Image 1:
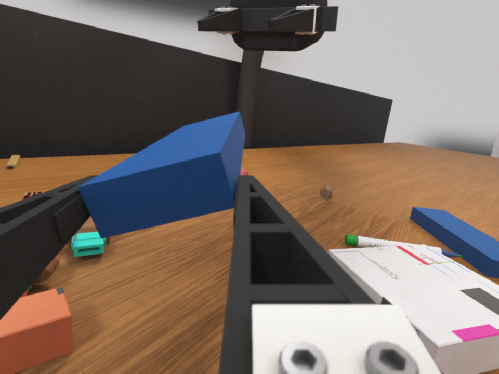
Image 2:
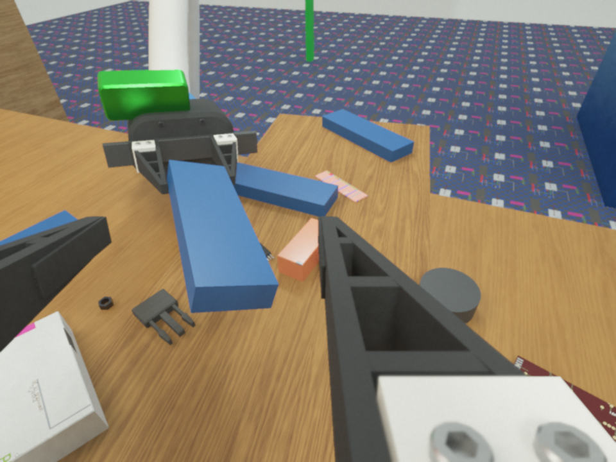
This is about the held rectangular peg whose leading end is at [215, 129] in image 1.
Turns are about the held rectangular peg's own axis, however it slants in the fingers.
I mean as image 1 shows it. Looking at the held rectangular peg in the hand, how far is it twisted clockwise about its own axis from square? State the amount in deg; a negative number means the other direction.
-14.0
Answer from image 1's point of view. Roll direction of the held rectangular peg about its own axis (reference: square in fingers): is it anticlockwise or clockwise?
anticlockwise
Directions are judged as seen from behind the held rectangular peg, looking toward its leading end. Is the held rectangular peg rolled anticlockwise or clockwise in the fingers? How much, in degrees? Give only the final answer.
14.0° anticlockwise
